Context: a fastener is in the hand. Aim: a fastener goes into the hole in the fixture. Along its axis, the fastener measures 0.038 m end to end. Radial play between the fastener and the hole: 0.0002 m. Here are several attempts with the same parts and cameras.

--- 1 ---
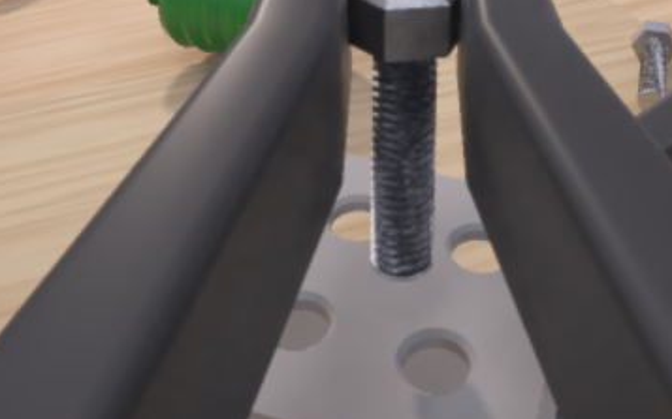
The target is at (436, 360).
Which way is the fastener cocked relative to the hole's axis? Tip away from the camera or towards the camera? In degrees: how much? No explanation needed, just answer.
7° towards
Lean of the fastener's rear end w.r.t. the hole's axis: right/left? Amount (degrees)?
0°
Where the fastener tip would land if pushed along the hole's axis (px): (401, 310)

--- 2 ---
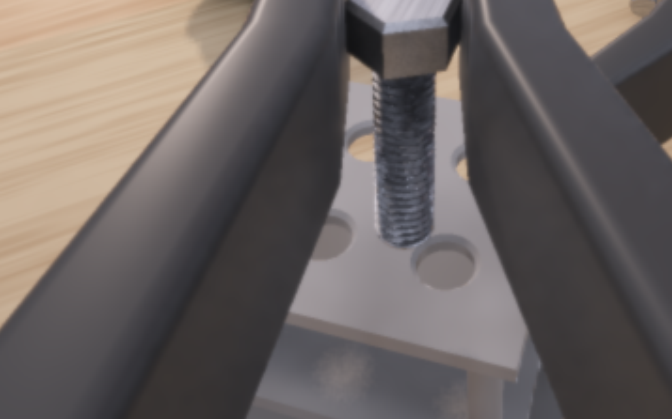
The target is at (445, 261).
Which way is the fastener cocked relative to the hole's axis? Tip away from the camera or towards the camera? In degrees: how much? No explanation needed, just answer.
0°
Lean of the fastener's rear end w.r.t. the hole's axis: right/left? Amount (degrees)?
3° right
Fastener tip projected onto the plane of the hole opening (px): (407, 275)

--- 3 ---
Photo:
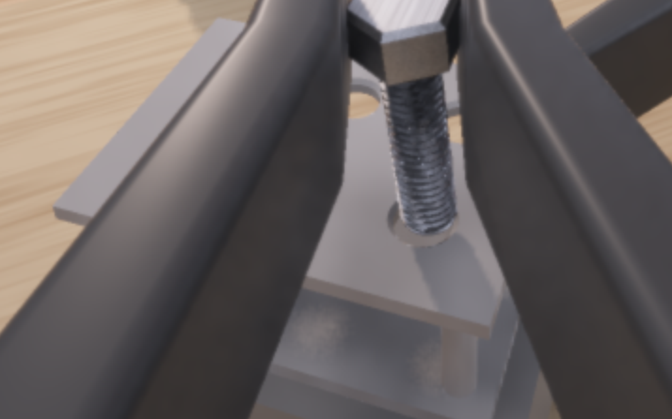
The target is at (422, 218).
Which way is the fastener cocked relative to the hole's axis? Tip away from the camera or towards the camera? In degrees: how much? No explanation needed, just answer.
3° away
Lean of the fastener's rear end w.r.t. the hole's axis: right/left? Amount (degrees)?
4° left
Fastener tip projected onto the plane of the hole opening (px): (429, 225)

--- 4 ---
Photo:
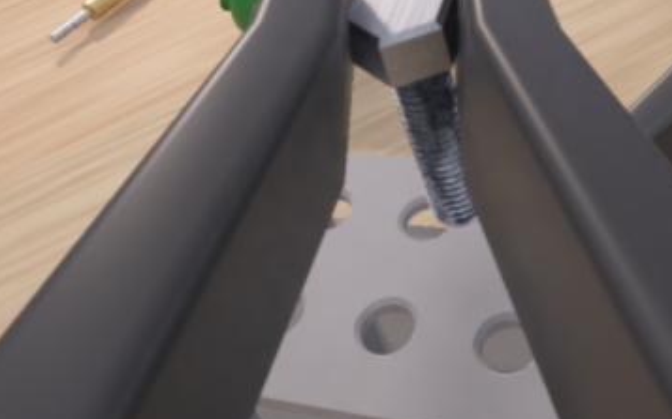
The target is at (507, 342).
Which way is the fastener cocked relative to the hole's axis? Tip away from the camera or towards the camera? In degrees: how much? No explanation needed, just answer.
6° away
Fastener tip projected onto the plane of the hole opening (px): (486, 303)

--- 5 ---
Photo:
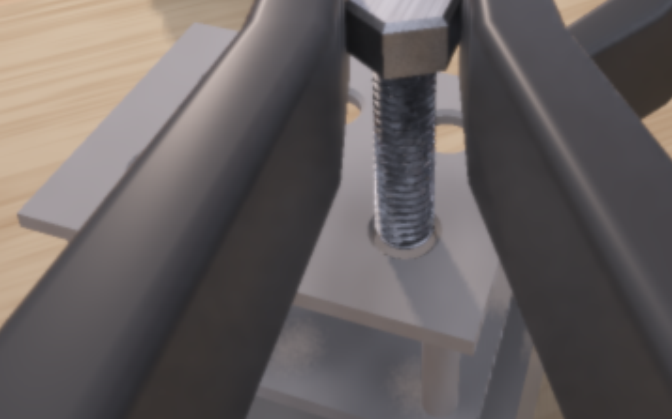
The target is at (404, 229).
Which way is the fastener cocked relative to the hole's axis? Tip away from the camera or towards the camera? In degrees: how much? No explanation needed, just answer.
0°
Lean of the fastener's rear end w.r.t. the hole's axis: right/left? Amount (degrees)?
0°
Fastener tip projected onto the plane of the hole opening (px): (404, 229)

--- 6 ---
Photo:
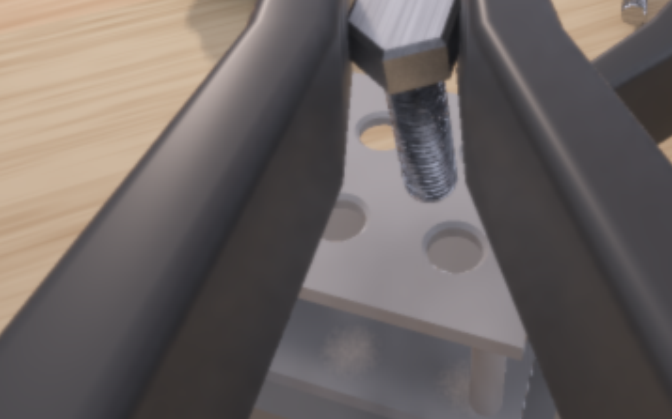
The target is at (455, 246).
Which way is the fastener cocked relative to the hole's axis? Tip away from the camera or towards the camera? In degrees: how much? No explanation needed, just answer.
15° away
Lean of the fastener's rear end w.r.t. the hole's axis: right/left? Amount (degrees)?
5° left
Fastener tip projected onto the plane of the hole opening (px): (429, 243)

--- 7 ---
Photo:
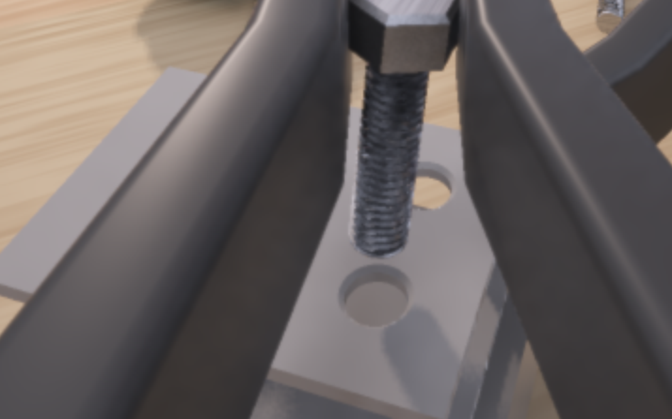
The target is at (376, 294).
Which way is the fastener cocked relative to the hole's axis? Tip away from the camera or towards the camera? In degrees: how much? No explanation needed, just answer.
4° towards
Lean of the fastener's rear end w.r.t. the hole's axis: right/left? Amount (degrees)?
6° right
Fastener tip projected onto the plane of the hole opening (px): (378, 268)

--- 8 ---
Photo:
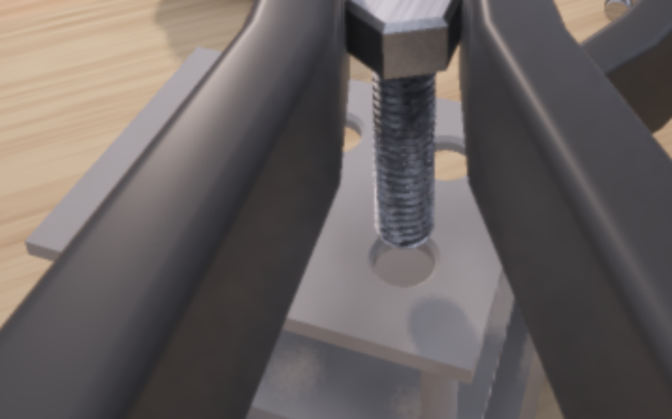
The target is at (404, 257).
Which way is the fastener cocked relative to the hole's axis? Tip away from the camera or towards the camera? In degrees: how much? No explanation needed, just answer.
0°
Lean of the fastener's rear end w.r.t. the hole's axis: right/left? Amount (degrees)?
0°
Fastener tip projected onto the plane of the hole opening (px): (404, 257)
